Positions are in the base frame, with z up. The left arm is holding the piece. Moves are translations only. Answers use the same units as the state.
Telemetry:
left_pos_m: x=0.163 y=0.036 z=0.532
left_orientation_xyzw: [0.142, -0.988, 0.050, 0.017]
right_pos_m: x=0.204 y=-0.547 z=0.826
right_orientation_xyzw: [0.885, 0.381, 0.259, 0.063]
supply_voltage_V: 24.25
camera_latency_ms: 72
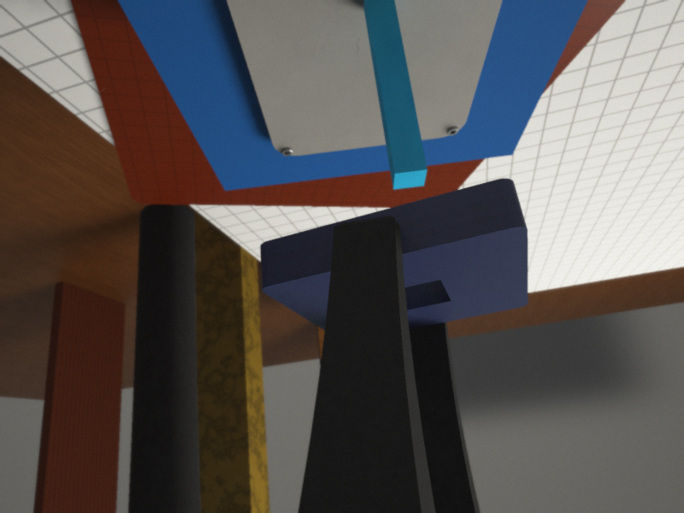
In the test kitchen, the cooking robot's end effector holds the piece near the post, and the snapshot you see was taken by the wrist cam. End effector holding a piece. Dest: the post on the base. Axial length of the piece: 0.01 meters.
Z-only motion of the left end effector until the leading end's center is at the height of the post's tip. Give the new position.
x=0.163 y=0.036 z=0.508
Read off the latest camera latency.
72 ms
